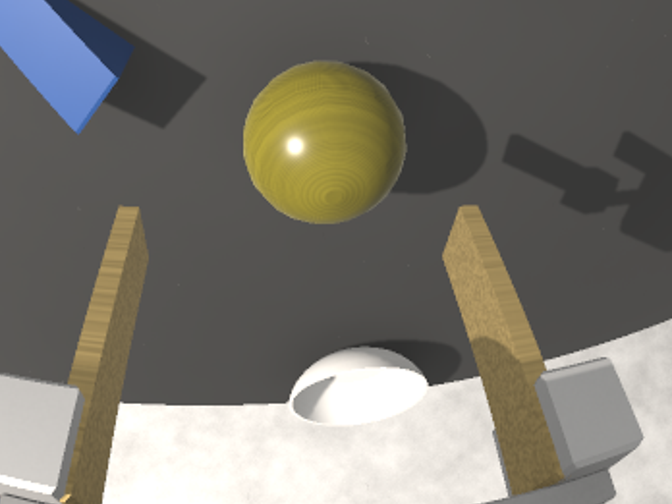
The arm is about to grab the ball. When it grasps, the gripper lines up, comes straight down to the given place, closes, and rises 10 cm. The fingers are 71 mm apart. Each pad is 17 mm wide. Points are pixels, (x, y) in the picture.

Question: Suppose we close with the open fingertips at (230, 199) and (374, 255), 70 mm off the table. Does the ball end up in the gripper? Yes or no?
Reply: No
